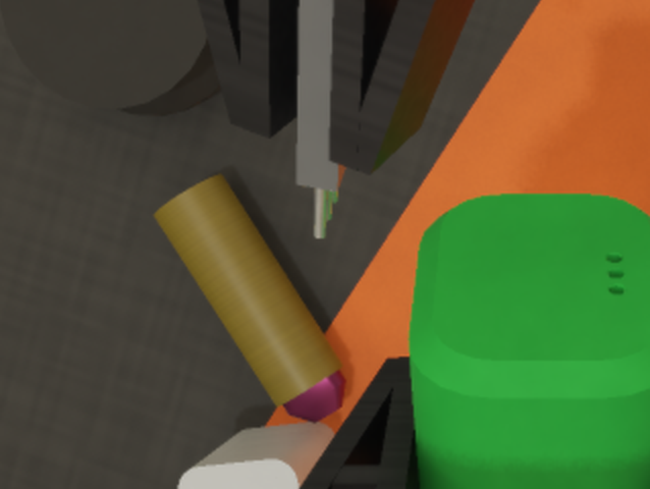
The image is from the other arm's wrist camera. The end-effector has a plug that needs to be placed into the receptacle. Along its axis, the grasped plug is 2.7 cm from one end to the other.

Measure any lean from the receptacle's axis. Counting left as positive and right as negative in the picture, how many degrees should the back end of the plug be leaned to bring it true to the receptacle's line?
8°
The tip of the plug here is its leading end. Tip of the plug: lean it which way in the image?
Right
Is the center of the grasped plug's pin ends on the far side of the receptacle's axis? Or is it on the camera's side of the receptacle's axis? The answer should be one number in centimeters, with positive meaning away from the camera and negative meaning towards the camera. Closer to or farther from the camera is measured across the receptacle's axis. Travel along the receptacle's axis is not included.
-0.01
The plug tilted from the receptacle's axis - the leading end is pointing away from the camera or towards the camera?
Away
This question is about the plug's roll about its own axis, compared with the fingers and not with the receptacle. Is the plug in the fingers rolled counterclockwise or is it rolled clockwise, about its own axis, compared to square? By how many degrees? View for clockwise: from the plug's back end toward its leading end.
17° counterclockwise
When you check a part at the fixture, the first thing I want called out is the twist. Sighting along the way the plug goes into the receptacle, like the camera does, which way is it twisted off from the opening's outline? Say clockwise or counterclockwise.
clockwise
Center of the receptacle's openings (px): [615, 273]
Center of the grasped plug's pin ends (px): [325, 217]
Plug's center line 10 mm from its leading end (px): [329, 129]
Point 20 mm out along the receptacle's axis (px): [625, 87]
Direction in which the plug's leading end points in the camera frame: [-0.14, 0.69, 0.71]
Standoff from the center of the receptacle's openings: 0.75 cm
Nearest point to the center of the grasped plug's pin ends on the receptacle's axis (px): [618, 207]
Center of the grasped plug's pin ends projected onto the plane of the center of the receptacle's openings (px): [333, 282]
